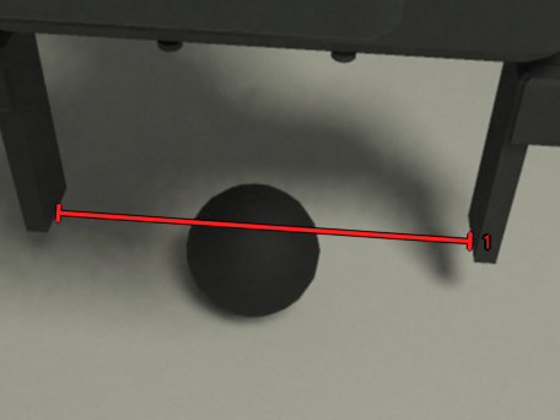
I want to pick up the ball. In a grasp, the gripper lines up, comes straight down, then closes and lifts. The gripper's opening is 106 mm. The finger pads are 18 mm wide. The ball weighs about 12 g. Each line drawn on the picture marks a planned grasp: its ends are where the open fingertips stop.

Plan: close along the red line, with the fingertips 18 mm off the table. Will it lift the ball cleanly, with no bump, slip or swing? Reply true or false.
true
